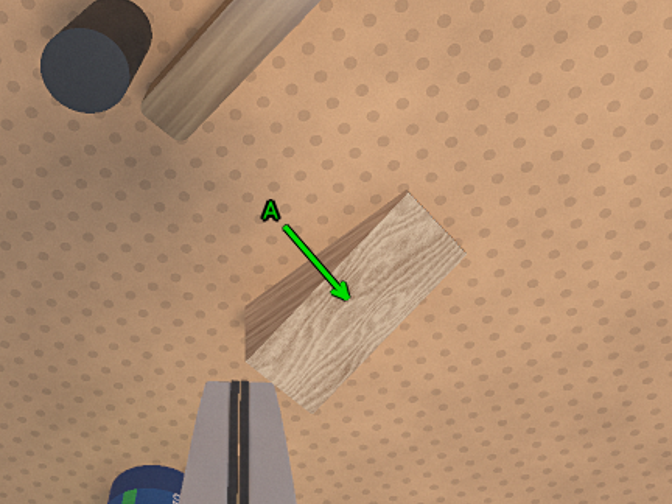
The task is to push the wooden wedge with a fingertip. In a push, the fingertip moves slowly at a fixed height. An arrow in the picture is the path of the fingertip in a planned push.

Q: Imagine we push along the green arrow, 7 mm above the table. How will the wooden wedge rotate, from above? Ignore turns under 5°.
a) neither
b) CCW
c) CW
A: c
